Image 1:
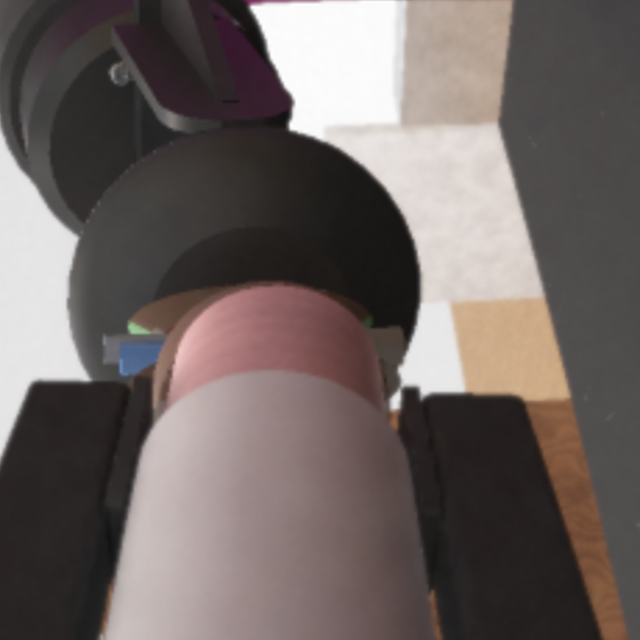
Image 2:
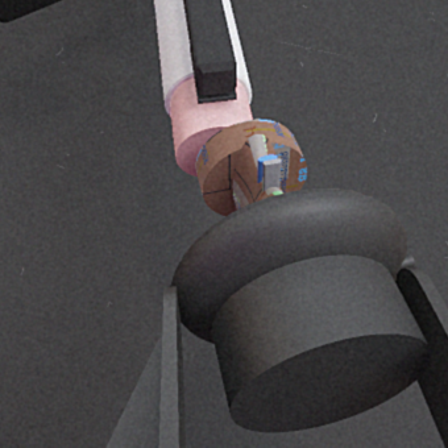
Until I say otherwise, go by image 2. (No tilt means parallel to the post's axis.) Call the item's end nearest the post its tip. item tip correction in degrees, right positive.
6.0
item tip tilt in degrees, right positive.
-6.0
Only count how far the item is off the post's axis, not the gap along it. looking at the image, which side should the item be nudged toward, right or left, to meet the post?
left
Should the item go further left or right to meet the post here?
left
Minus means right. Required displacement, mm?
8.1 mm
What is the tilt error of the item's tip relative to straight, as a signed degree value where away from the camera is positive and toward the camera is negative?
+6.8°
